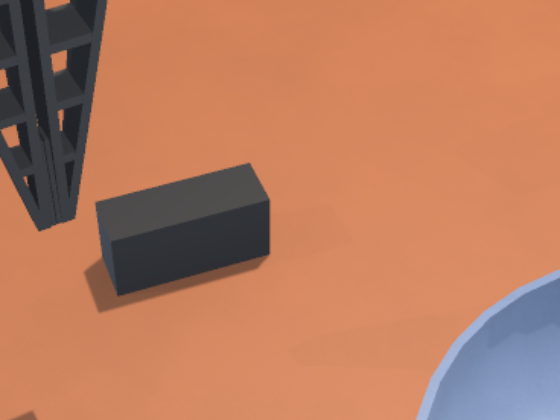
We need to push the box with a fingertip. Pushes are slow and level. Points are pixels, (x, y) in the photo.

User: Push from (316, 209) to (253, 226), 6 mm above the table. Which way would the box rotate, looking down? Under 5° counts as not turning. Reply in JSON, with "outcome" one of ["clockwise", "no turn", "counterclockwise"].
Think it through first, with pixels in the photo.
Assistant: In the photo, it goes mostly left.
The center of mass is at (184, 228). Projected to the push's height, it's at (185, 244).
The push's line passes through the center of mass.
Pushing left, through the center of mass, slides it with almost no turn.
Answer: {"outcome": "no turn"}
